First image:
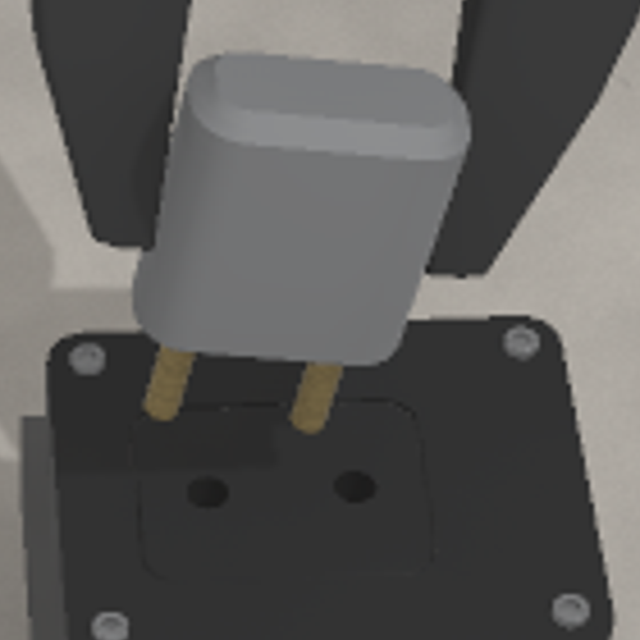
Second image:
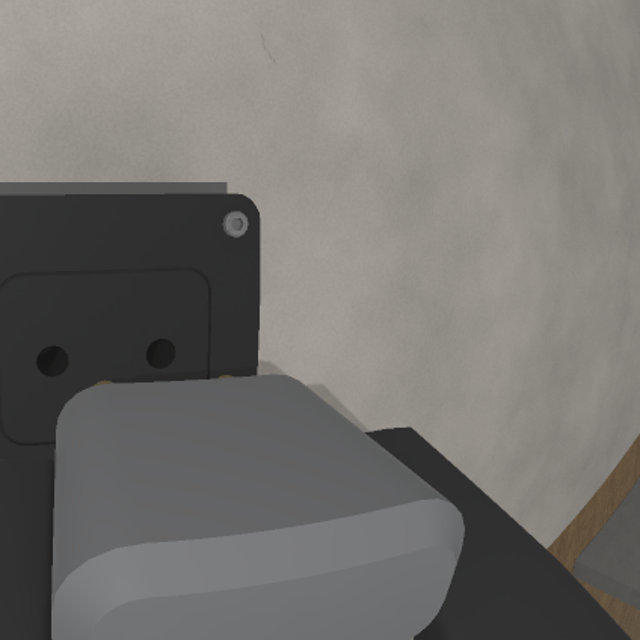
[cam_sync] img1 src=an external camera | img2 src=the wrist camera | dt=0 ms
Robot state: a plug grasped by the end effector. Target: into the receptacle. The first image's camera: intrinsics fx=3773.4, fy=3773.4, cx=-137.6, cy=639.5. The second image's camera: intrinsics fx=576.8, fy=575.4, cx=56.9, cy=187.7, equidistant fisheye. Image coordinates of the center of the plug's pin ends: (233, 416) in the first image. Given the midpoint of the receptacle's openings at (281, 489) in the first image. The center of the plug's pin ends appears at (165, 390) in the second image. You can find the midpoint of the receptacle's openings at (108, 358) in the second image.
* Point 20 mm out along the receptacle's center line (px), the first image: (290, 384)
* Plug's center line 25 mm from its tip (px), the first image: (277, 274)
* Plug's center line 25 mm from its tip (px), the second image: (202, 461)
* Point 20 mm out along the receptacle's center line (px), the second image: (144, 393)
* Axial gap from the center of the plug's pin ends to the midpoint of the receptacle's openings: 11.1 mm
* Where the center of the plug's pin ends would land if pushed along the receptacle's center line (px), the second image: (143, 371)
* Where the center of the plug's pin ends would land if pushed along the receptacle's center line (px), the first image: (229, 473)
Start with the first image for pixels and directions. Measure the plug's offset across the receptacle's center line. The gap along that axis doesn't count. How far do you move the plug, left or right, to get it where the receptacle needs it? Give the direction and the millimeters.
6.7 mm right
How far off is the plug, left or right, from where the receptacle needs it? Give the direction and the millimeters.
6.7 mm left
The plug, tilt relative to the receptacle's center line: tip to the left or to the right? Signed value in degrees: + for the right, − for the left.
-10
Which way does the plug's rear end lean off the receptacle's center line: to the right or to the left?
Right
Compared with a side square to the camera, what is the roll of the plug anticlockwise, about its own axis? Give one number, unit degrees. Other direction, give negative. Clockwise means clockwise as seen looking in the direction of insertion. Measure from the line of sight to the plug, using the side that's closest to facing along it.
+17
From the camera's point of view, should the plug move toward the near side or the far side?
Toward the near side.
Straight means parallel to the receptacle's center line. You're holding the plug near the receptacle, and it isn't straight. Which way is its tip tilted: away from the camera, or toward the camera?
toward
